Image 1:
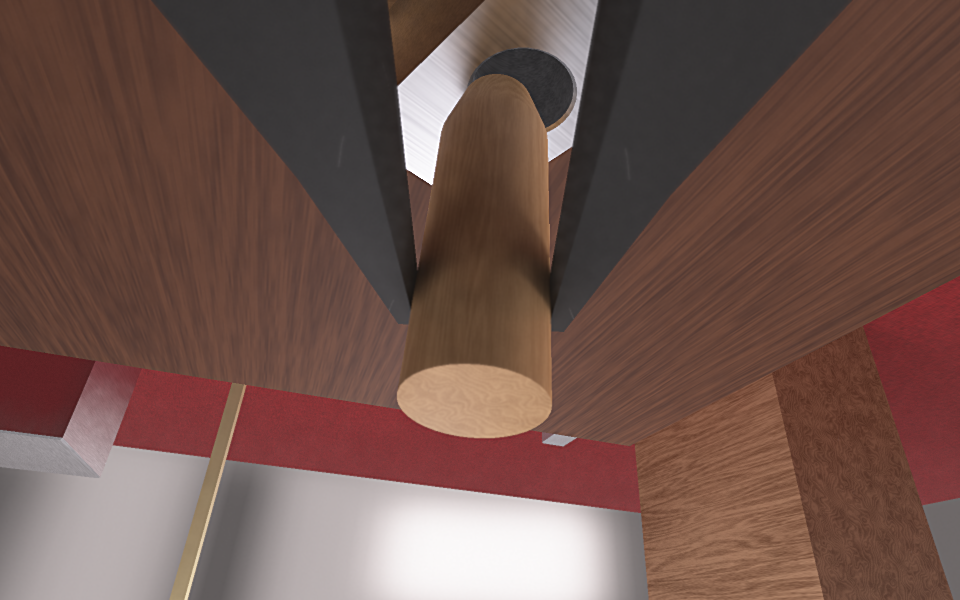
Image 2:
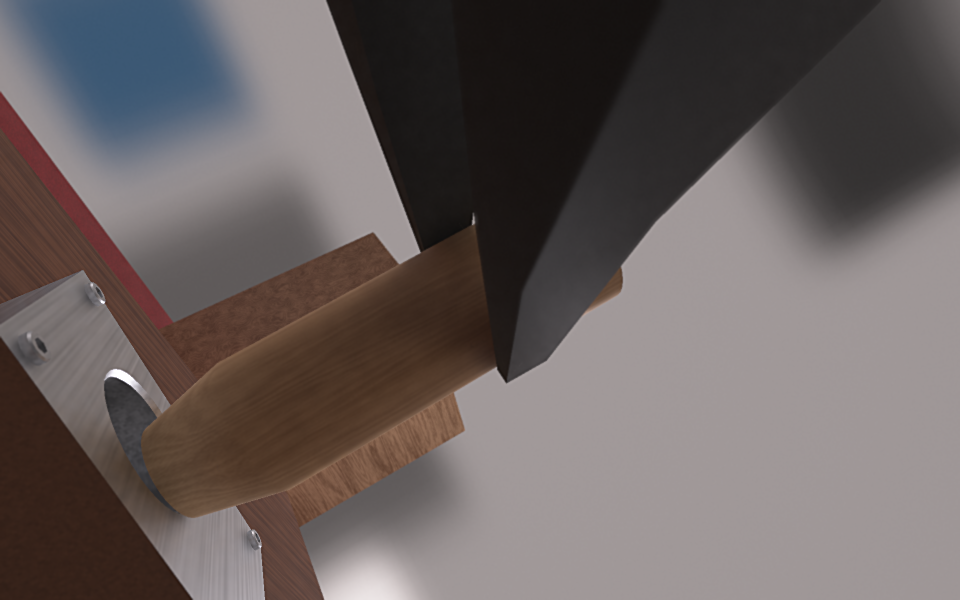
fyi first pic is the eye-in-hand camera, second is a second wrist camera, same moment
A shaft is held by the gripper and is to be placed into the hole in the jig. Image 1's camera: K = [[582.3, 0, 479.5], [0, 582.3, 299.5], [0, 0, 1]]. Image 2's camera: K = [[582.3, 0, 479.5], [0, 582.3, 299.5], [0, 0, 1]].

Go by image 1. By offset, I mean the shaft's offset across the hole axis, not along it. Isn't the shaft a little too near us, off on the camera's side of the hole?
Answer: No
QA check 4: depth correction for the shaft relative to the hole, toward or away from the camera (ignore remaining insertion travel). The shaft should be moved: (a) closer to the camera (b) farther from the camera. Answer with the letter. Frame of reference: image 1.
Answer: a
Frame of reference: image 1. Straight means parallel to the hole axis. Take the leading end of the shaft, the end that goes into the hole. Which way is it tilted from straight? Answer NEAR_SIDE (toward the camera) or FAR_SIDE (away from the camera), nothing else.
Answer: FAR_SIDE
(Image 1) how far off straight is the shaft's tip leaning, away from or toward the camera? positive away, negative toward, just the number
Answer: +6.7°
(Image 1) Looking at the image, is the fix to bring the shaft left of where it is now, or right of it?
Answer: The fix is to bring it right.
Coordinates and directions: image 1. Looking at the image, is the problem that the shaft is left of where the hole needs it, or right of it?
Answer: It's left of it.
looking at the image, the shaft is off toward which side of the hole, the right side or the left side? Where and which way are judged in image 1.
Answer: the left side
